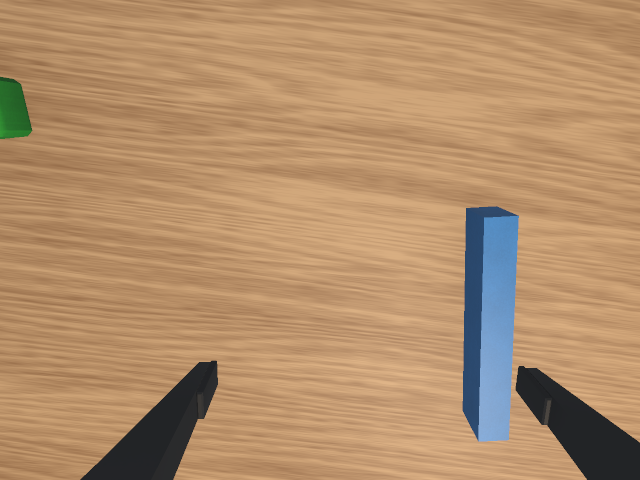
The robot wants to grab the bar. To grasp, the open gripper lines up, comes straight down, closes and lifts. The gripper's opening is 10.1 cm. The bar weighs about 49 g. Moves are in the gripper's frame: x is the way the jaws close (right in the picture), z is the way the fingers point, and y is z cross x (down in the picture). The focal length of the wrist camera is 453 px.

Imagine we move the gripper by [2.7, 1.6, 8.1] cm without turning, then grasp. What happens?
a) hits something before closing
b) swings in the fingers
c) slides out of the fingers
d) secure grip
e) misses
a

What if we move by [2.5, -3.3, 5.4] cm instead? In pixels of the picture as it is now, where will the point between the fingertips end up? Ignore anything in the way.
[416, 242]

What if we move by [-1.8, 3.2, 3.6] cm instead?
[312, 397]
